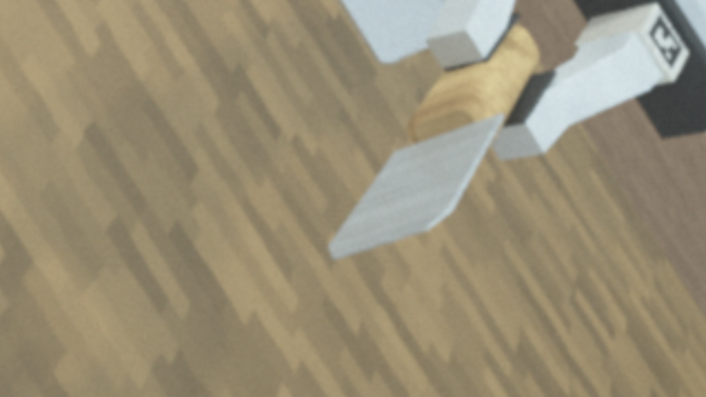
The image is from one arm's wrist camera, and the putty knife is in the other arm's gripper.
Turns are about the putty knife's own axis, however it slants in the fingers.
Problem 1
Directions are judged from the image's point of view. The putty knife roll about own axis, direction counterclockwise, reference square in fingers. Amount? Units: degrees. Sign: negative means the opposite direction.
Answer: 3
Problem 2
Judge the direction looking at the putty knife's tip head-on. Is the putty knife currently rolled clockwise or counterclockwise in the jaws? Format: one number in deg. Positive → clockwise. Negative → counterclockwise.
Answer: -3
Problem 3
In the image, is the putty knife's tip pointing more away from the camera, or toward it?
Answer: toward
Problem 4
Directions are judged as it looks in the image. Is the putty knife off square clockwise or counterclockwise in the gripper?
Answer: counterclockwise
